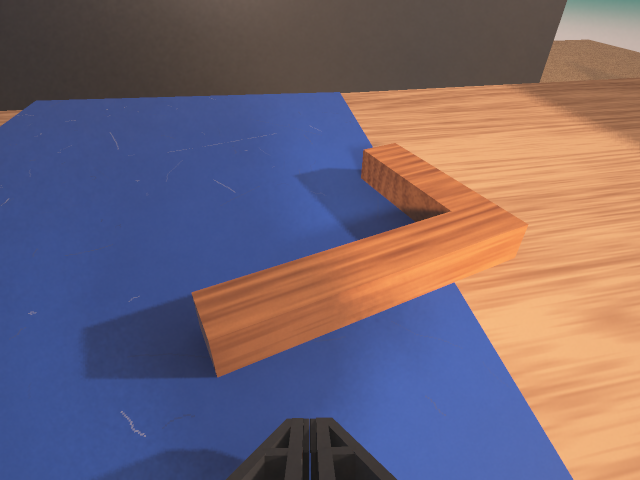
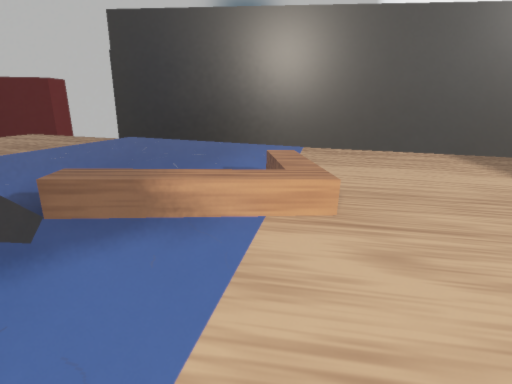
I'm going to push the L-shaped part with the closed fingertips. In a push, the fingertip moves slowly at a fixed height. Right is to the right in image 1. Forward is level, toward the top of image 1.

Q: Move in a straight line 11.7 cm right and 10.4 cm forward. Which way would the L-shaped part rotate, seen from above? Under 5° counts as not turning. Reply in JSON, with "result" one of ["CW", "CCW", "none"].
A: {"result": "none"}

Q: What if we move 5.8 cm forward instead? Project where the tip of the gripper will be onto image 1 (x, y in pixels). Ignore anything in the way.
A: (312, 290)
